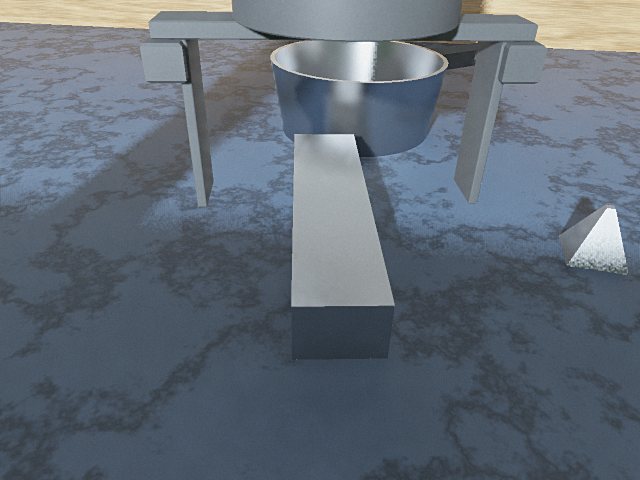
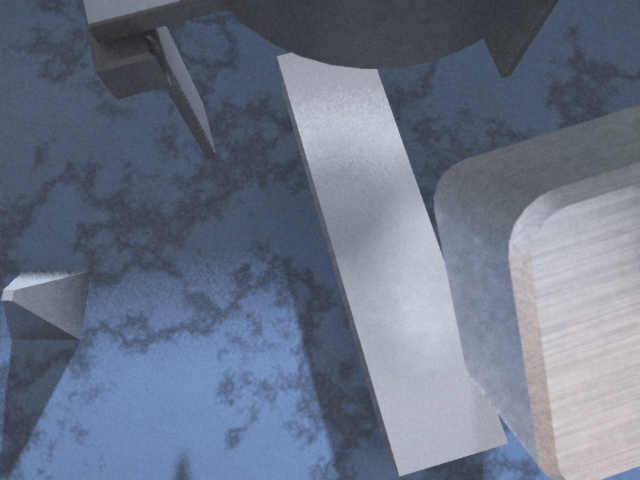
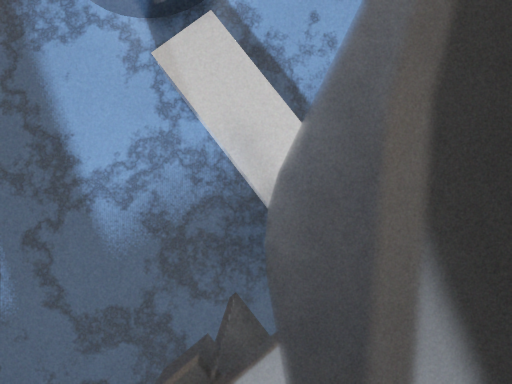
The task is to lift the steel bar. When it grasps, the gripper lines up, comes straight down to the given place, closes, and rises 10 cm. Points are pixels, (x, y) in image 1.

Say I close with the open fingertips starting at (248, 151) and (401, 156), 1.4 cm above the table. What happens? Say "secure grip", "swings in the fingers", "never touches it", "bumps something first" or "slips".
swings in the fingers
